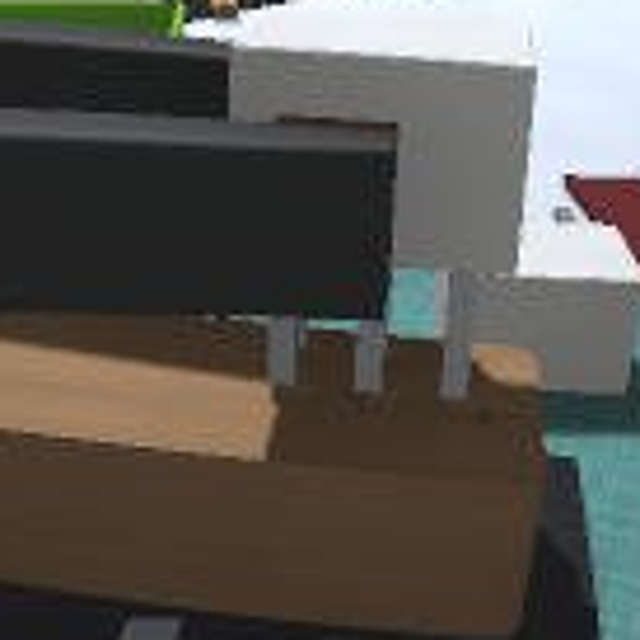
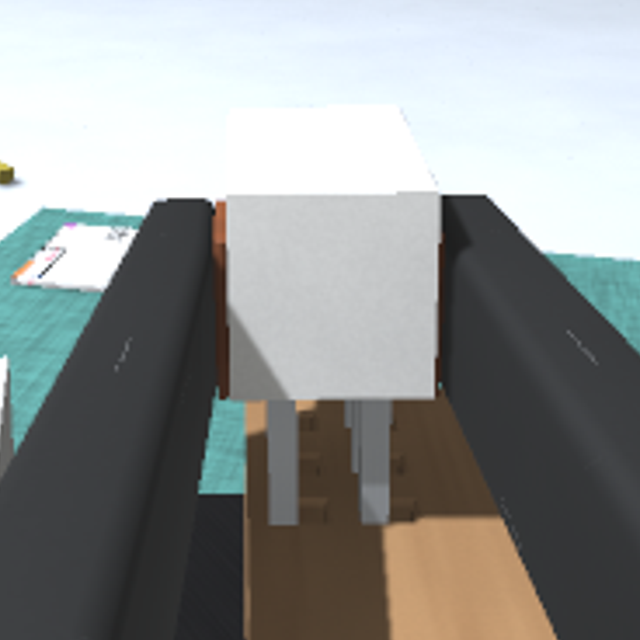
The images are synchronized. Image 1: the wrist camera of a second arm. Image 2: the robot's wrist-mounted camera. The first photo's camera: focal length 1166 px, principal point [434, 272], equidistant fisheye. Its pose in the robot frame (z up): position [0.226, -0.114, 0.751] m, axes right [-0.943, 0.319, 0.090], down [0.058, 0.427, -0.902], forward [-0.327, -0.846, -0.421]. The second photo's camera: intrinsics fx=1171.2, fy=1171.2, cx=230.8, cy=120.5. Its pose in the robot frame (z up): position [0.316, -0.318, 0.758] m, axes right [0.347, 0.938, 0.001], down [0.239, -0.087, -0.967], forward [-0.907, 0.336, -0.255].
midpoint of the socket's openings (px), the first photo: [382, 381]
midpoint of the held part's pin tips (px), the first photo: [371, 364]
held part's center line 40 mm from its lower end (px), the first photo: [386, 93]
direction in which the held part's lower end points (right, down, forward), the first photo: [-0.07, 0.91, 0.40]
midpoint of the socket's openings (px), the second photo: [344, 462]
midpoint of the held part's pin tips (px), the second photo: [322, 465]
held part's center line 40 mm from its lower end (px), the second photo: [322, 201]
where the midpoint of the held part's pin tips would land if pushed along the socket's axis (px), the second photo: [322, 469]
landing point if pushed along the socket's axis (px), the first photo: [371, 368]

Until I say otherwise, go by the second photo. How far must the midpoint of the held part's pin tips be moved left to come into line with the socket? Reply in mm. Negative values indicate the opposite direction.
-3

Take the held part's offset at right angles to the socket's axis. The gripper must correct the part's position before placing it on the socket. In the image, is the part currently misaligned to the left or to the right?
To the left

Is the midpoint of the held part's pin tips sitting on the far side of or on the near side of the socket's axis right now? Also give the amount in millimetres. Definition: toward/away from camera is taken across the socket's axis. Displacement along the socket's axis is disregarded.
near side, 2 mm

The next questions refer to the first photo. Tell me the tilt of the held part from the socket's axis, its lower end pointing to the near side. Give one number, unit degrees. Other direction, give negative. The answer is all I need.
1
